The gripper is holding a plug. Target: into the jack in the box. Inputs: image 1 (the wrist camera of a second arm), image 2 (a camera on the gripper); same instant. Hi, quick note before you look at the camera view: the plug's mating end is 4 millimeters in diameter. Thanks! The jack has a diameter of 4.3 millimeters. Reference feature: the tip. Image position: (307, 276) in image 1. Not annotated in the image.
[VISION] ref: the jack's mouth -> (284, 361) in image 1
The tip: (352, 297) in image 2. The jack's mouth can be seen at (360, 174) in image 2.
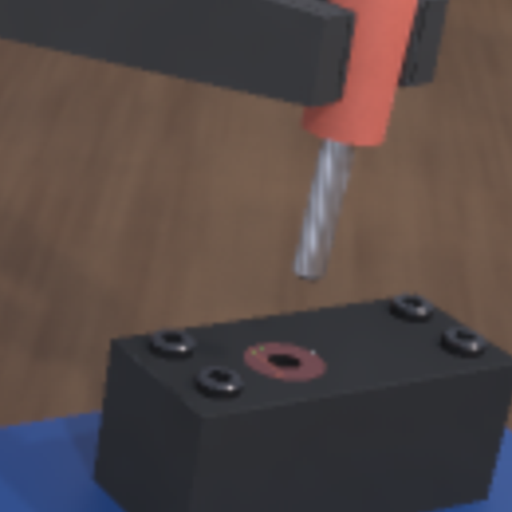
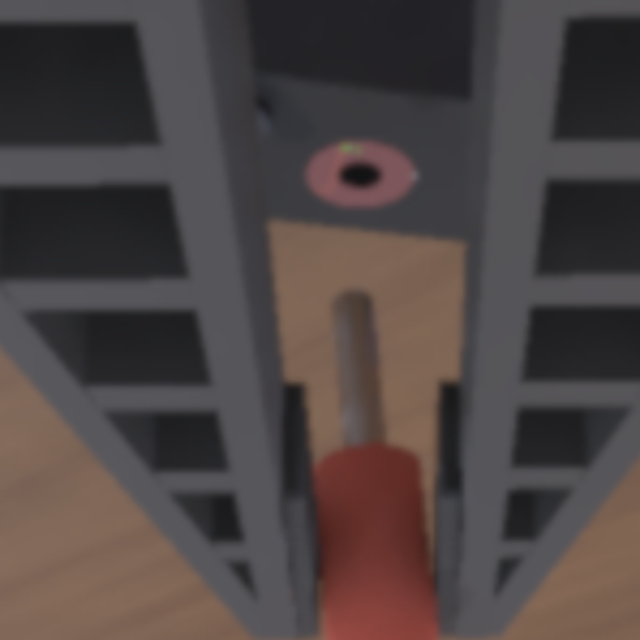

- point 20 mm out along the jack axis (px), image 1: (311, 211)
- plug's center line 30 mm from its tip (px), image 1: (366, 29)
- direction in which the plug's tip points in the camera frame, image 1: [-0.15, 0.88, 0.45]
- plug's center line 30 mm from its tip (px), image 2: (378, 592)
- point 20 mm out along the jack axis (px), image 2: (360, 357)
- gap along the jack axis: 12 mm
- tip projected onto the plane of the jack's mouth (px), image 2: (352, 186)
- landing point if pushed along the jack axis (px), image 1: (290, 369)

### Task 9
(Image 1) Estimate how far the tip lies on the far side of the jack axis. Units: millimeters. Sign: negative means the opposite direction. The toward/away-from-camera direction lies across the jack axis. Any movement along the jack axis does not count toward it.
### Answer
-2

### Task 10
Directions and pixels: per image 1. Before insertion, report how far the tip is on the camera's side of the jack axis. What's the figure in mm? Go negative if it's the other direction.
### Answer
2

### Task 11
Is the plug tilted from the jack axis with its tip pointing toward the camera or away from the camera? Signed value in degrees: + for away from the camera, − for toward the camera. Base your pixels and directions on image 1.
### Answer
-3.5

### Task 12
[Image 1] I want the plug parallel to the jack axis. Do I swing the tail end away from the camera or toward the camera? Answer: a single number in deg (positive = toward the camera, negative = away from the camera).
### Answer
3.5

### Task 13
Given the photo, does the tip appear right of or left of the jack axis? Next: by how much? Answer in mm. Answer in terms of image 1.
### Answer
right, 1 mm
